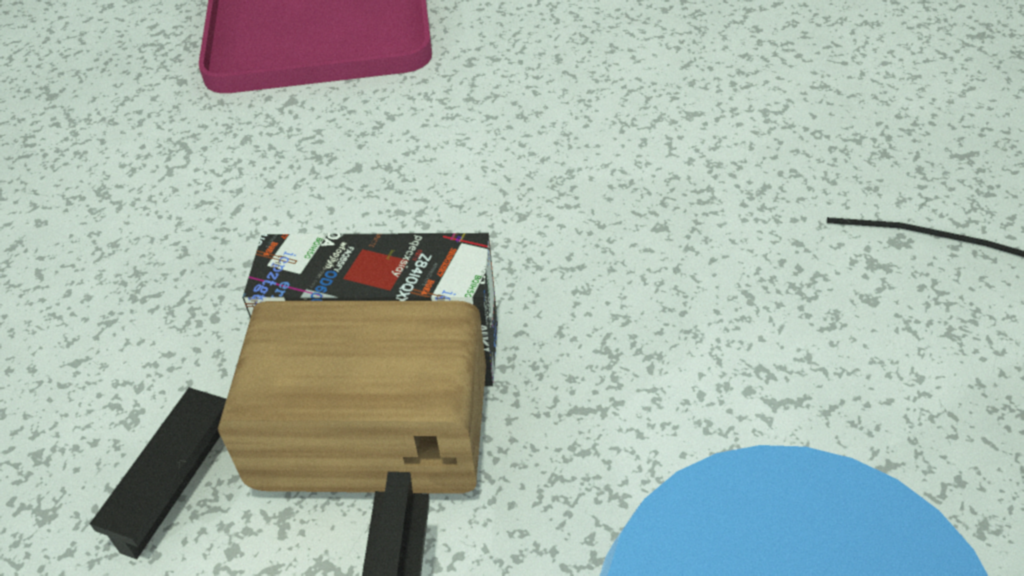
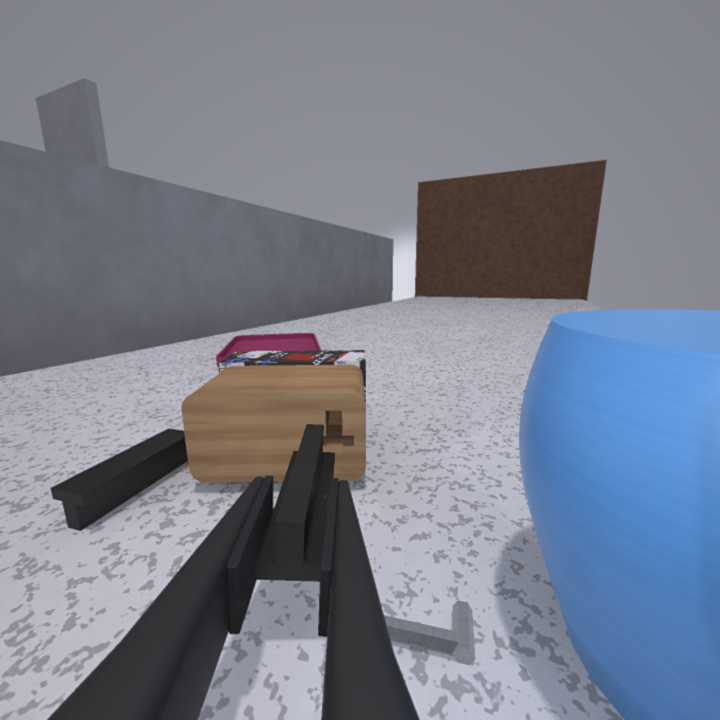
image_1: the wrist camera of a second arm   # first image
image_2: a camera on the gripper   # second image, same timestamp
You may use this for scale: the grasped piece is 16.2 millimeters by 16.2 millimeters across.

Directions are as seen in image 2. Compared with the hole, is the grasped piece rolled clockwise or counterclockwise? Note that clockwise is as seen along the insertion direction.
clockwise
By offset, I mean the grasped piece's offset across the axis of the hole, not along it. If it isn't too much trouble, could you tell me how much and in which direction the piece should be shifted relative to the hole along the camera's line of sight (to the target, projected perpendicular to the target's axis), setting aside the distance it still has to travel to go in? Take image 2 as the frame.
2.1 mm toward the camera
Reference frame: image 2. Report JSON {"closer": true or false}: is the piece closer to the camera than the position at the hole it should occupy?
{"closer": false}
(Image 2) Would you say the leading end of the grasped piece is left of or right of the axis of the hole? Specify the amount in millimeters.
6.7 mm left
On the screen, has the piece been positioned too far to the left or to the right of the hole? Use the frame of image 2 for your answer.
It has been positioned too far to the left.
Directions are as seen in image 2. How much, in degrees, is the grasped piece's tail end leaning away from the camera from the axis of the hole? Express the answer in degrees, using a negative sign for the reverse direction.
0.0
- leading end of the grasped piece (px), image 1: (401,486)
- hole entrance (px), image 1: (428,451)
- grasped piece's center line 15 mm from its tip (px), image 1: (394,531)
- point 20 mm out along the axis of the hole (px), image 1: (421,509)
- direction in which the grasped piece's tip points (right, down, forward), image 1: [0.05, -0.74, 0.67]
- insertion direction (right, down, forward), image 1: [0.05, -0.74, 0.67]
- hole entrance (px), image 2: (334,428)
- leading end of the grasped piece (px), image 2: (314,443)
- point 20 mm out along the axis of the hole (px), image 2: (331,451)
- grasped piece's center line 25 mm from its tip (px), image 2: (306,479)
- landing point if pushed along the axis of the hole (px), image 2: (317,430)
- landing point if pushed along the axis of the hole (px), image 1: (405,452)
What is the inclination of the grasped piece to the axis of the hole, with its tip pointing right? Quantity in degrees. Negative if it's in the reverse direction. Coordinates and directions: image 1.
0.0
